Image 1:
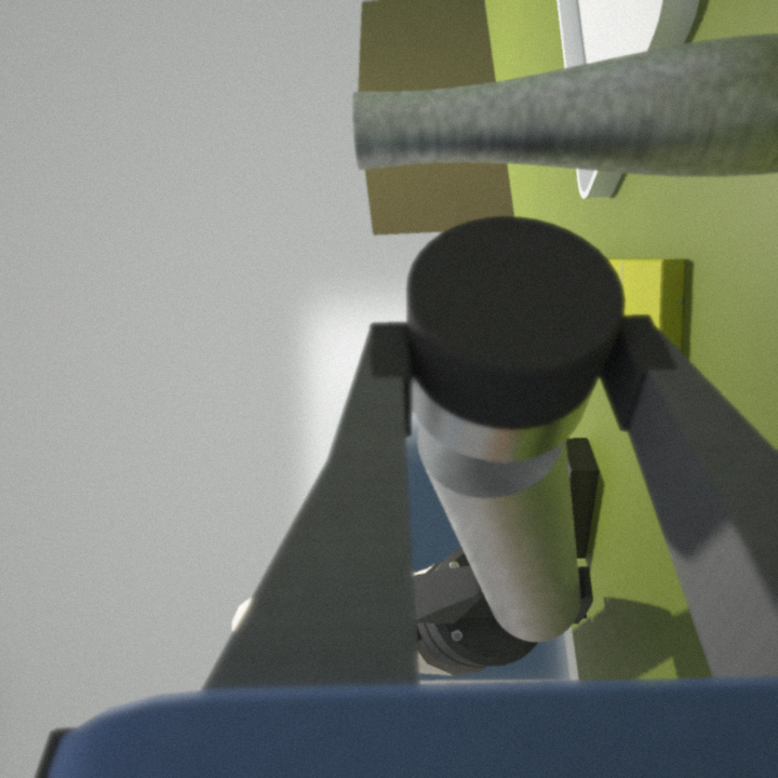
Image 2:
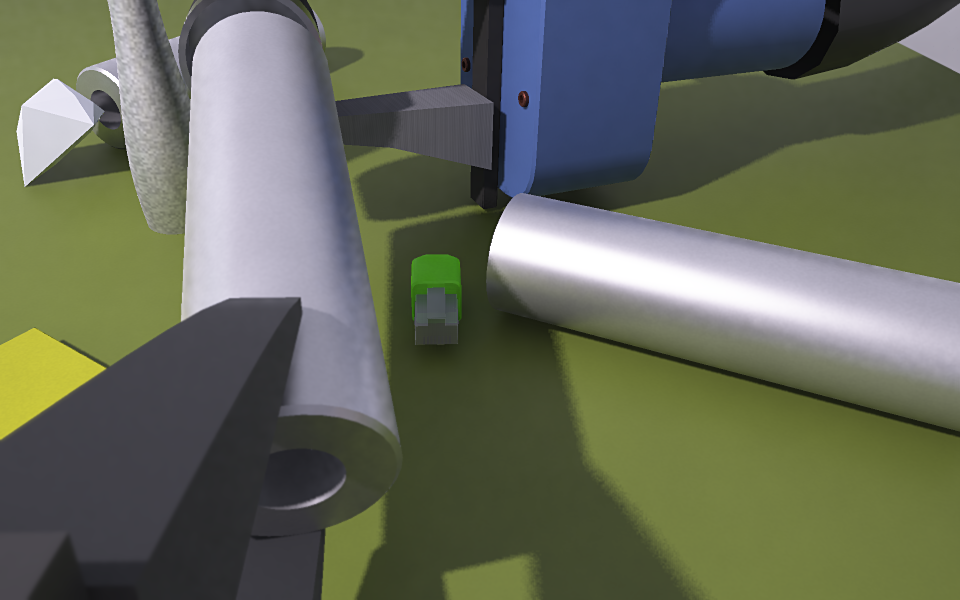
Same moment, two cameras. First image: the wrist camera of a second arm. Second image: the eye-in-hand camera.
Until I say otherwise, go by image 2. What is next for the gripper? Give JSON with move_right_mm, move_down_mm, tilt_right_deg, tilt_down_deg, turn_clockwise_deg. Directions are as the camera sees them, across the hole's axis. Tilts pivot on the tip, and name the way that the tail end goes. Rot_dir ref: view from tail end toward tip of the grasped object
{"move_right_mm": -2.6, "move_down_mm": 0.0, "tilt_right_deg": -1, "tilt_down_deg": -14, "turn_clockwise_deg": 0}
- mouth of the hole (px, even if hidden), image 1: (495, 383)
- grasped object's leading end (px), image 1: (488, 430)
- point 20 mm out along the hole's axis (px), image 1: (485, 431)
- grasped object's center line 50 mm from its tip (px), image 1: (512, 517)
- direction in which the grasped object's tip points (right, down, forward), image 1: [-0.27, -0.57, -0.78]
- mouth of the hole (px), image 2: (252, 60)
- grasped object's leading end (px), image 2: (262, 75)
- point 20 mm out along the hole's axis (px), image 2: (251, 80)
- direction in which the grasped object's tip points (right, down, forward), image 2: [-0.22, -0.69, 0.68]
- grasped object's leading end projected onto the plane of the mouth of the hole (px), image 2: (262, 59)
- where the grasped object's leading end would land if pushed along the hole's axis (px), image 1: (496, 393)
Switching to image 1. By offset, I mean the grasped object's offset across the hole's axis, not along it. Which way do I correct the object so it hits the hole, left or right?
left
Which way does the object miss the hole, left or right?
right
